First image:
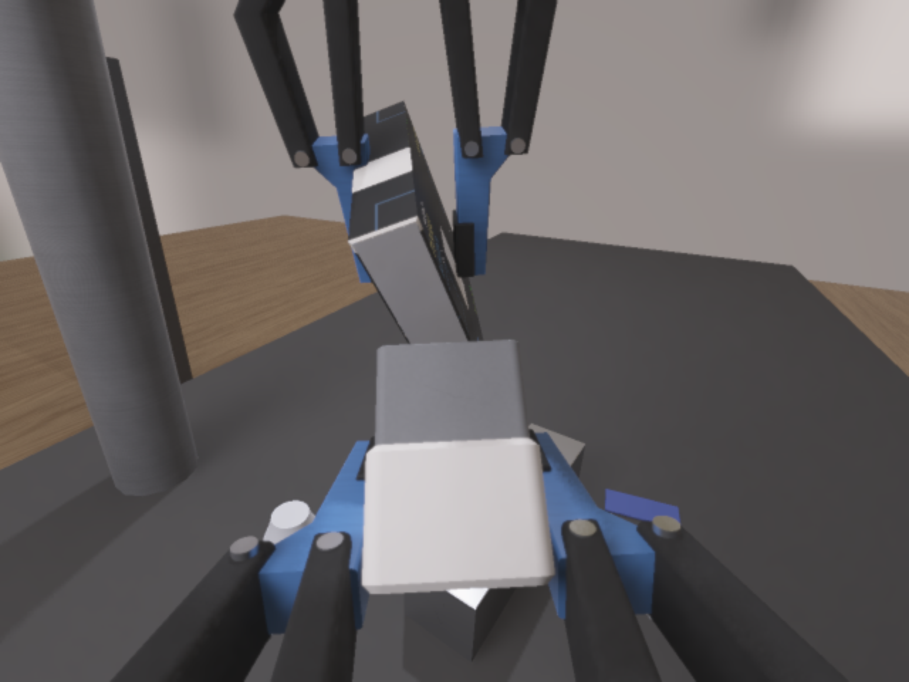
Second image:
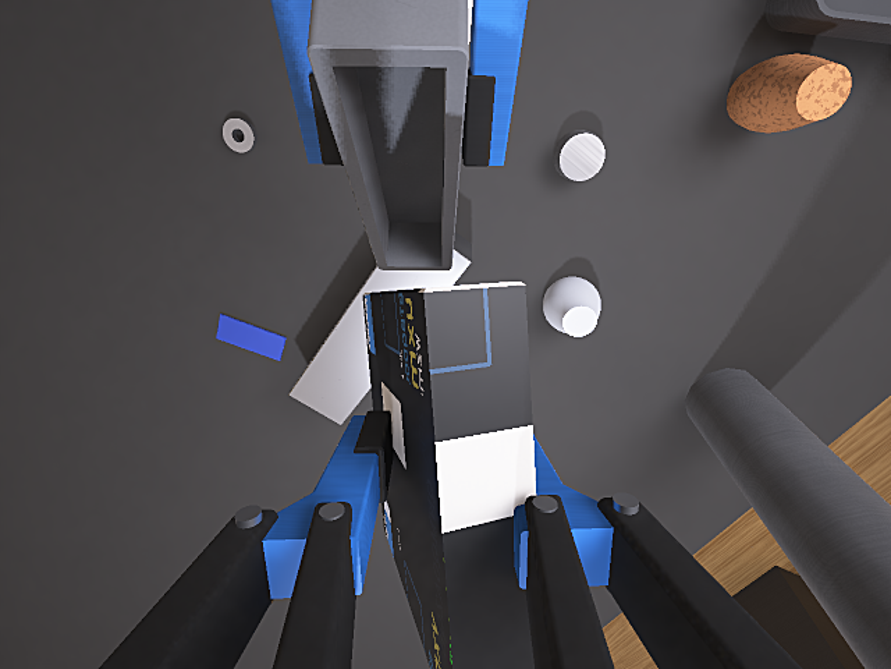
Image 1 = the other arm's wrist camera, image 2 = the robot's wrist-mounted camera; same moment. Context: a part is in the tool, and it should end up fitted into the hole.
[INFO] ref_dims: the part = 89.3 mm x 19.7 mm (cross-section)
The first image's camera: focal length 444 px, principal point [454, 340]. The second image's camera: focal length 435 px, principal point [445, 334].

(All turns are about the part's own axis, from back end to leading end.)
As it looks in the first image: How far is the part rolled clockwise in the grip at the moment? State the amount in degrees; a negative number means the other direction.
-16
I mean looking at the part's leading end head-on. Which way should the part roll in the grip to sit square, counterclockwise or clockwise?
Clockwise
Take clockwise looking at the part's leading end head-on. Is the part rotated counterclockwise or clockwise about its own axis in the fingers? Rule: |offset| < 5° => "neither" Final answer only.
Counterclockwise
